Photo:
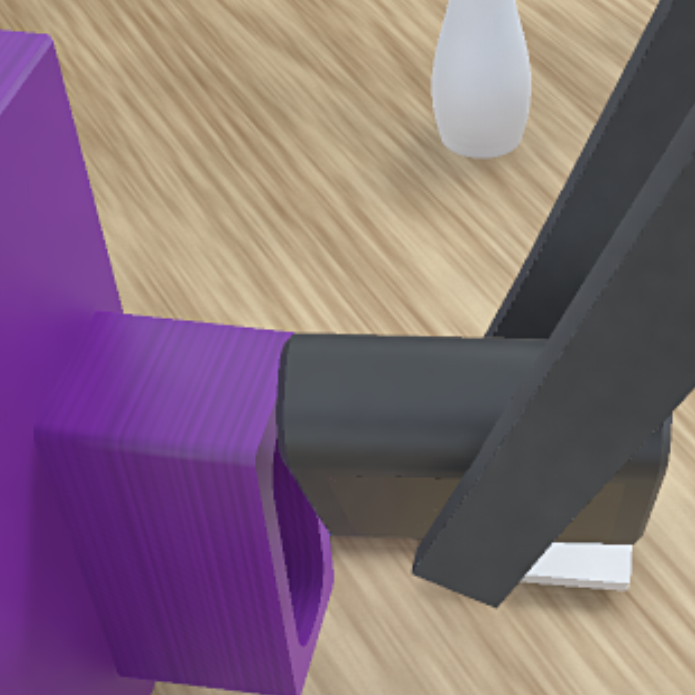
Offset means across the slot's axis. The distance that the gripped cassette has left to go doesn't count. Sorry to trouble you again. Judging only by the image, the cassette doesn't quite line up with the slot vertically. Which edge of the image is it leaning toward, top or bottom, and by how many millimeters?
Top, 13 mm
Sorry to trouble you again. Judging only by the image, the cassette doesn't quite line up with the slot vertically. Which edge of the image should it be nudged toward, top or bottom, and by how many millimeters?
Bottom, 13 mm
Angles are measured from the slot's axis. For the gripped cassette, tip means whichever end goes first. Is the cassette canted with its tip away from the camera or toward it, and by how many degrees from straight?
Tip toward the camera, 3°
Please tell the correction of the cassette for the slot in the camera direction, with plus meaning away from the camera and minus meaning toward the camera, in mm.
+33 mm
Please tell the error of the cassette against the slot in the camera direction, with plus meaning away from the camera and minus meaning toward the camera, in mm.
-33 mm
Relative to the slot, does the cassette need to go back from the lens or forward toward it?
Back from the lens, 33 mm.
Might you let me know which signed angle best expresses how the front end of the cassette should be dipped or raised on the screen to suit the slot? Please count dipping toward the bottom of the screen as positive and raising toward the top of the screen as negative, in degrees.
-5°
